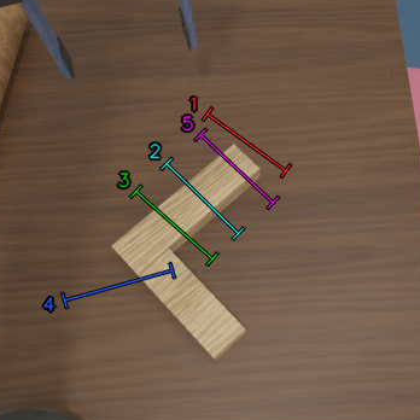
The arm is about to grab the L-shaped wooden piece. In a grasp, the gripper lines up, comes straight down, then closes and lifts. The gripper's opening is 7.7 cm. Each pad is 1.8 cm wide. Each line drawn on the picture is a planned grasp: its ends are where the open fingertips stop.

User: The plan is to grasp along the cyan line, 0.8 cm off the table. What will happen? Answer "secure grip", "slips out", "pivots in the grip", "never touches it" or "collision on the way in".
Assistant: secure grip
